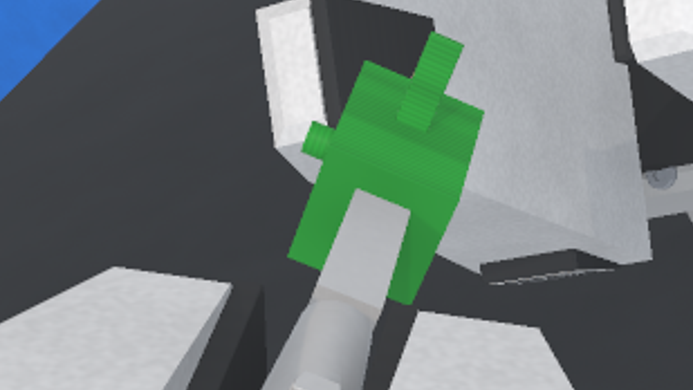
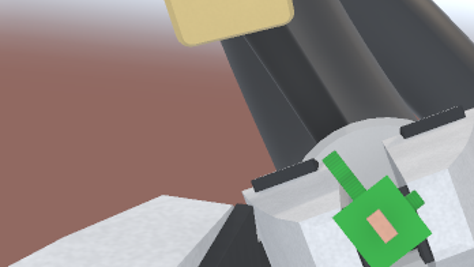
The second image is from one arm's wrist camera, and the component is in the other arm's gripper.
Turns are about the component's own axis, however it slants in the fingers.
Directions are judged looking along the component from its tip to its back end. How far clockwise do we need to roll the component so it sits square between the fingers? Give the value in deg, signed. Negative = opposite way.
18

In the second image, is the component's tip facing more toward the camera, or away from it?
Toward

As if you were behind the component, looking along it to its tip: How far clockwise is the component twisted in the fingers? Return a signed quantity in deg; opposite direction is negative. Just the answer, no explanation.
18

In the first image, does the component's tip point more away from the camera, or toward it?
Away

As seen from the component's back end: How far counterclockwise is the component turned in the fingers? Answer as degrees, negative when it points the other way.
-18
